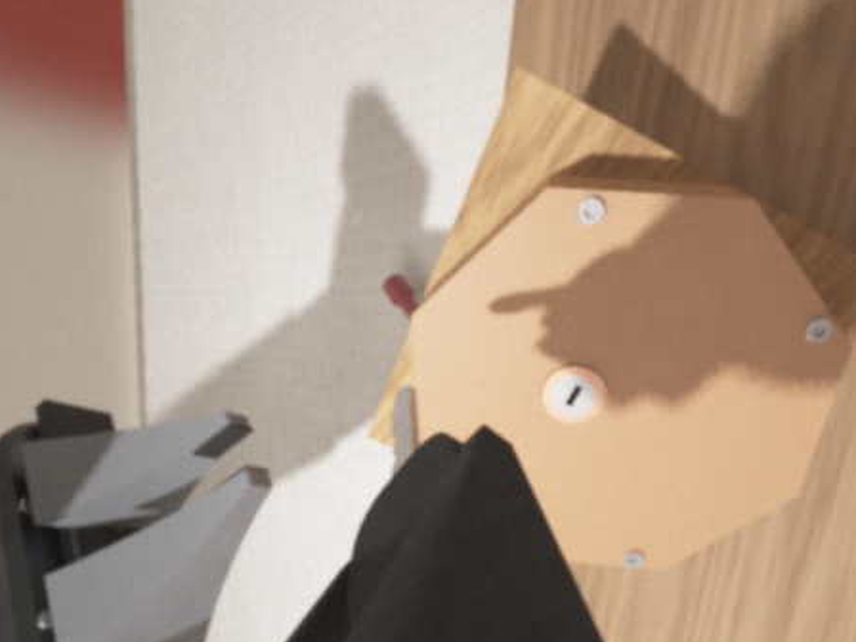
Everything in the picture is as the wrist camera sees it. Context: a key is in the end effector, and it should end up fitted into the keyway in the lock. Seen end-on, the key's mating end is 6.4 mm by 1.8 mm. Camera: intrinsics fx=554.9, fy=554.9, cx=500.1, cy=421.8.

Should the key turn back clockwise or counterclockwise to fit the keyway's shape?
counterclockwise
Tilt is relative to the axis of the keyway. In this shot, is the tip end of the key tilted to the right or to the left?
It's tilted to the left.
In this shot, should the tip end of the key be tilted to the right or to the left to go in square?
It should be tilted to the right.
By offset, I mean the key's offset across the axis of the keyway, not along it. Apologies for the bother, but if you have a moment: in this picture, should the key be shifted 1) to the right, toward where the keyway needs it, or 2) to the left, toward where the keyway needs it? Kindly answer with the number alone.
1
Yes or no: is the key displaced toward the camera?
Yes
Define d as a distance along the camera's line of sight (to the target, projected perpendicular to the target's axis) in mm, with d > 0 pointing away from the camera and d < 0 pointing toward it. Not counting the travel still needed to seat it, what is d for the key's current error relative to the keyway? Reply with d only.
-11.9
